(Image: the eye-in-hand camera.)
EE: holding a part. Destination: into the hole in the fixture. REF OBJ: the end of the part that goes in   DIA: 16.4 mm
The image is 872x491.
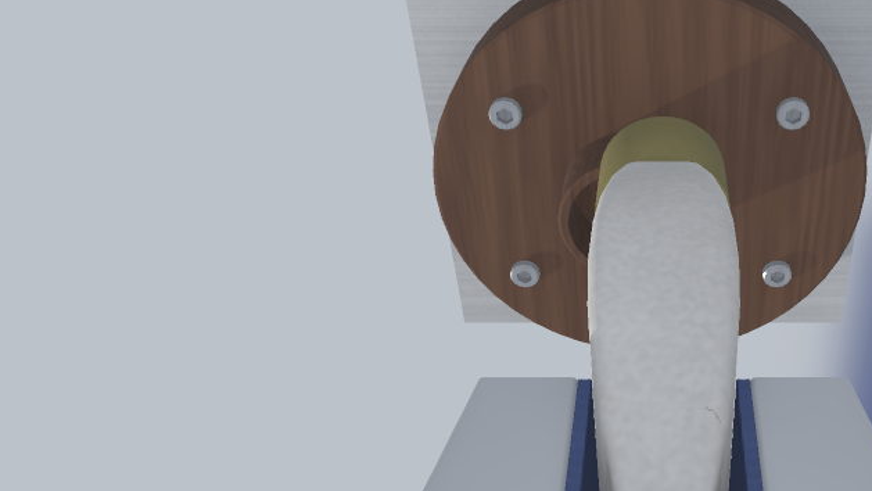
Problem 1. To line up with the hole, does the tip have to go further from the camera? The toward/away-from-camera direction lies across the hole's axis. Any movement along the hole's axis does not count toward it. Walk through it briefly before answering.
Tip at (662, 170), hole at (628, 224)
Gap along the axis ≈ 0.5 mm
Pushed straight in, it lands at (662, 167)
Its miss has a component of 57.7 px nearer to the camera
Scale that way ≈ 6.14 px/mm
Offset = 57.7 / 6.14 = 9.4 mm
=> Yes
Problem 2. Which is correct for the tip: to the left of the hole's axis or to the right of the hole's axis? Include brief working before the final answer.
Tip at (662, 170), hole at (628, 224)
Gap along the axis ≈ 0.5 mm
Pushed straight in, it lands at (662, 167)
Its miss has a component of 32.1 px to the right
Scale that way ≈ 7.34 px/mm
Offset = 32.1 / 7.34 = 4.4 mm
=> Right
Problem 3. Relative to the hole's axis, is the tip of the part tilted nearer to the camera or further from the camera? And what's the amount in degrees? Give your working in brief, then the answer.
Tip at (662, 170)
50 mm back along its center line: (664, 469)
If it were straight, that would be at (661, 489)
The difference has a component of 19.2 px nearer to the camera
At about 7.97 px/mm, that's 19.2 / 7.97 = 2.4 mm
Its tail end leans asin(2.4 / 50) = 3° that way, so its tip points further from the camera
=> Further, 3°
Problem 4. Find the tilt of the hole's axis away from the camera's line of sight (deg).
35°
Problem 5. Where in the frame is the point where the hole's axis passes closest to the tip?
(628, 226)
